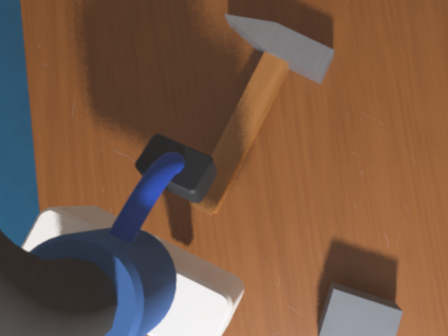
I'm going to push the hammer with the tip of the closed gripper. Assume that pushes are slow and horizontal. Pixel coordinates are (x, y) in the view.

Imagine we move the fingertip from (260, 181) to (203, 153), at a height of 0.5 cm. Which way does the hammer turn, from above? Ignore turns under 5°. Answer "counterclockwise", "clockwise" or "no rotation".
clockwise
